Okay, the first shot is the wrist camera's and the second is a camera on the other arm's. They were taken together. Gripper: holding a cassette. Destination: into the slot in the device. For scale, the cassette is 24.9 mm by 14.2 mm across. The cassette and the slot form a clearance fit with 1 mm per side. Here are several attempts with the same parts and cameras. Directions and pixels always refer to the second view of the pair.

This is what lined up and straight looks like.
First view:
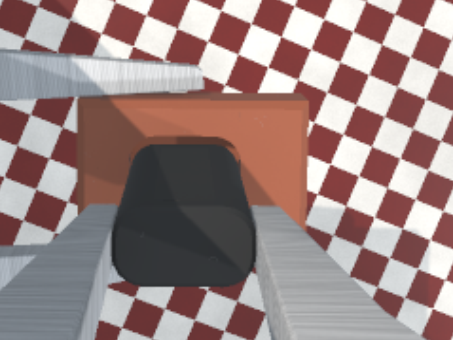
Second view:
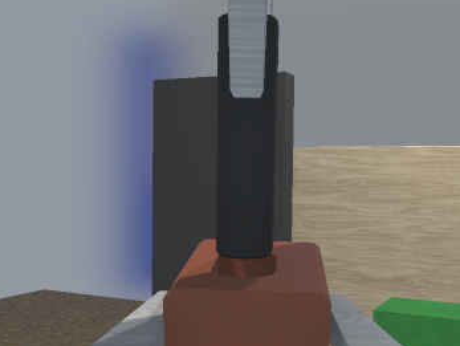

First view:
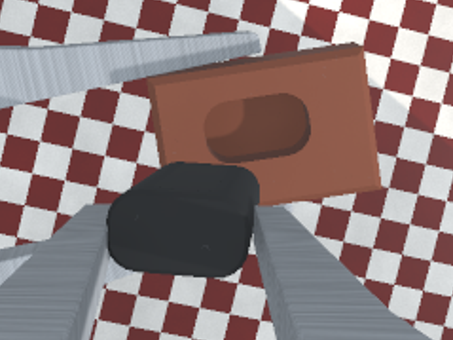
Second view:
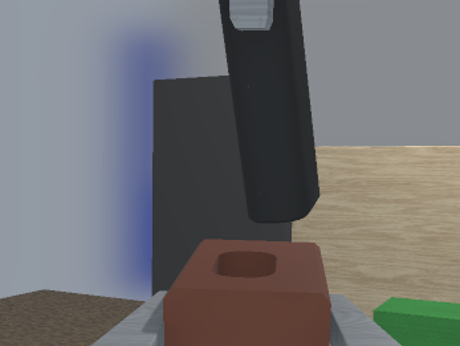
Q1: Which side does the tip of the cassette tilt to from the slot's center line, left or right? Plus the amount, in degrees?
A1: Right, 8°

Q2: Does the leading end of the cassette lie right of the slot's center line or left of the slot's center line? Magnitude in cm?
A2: Right, 1.0 cm

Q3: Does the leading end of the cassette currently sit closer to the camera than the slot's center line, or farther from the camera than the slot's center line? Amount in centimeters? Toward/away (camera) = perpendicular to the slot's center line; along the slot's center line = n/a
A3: Closer, 1.5 cm

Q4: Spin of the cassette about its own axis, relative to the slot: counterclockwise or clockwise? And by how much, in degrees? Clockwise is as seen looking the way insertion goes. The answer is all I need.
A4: Clockwise, 12°

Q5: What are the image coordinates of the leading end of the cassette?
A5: [285, 208]

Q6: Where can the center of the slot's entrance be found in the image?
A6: [245, 263]

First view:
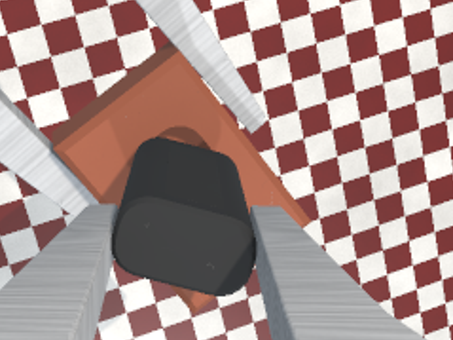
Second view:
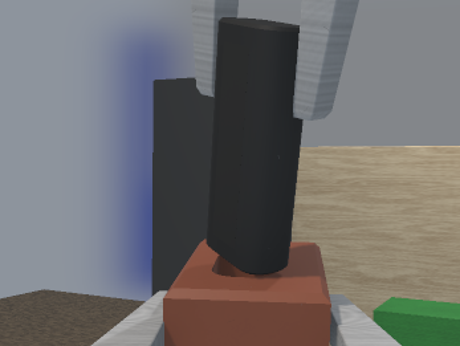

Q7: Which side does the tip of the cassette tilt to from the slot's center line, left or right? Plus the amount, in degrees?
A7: Left, 3°

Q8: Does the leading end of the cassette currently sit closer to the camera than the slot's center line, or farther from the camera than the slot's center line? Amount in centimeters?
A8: Closer, 0.3 cm

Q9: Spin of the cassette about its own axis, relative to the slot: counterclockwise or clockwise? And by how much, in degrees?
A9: Counterclockwise, 38°

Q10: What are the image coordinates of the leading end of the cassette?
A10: [245, 254]

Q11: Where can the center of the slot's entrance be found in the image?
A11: [245, 263]
